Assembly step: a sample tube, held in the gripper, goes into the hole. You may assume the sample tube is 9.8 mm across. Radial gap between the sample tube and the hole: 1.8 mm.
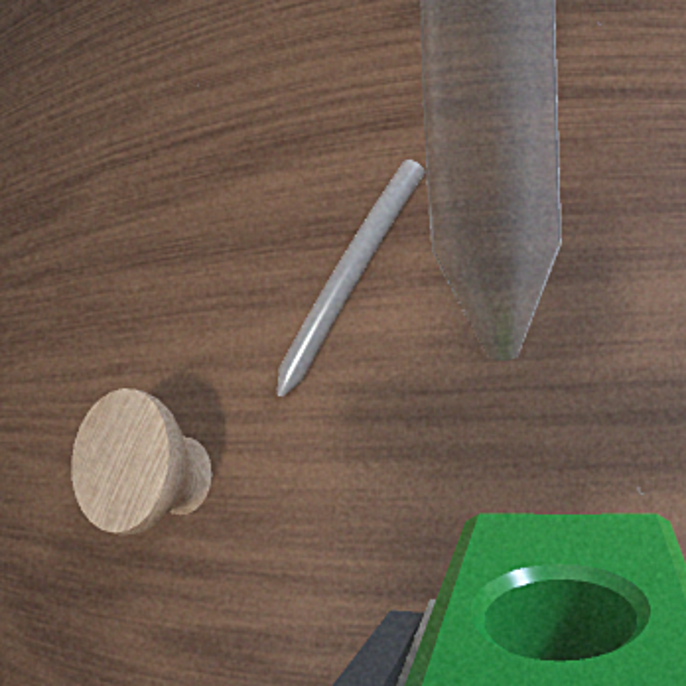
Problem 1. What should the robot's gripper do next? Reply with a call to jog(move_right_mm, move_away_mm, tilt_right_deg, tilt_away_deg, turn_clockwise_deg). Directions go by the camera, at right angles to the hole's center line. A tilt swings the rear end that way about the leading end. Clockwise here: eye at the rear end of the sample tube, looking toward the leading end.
jog(4.4, -2.2, 2, 10, 0)
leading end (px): [502, 355]
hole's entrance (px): [560, 606]
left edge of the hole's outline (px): [483, 607]
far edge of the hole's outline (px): [556, 569]
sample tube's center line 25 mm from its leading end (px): [488, 33]
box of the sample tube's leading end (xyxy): [487, 351, 518, 361]
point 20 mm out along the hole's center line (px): [559, 382]
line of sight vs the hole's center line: 57°
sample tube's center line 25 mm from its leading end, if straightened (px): [502, 48]
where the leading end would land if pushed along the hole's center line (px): [510, 594]
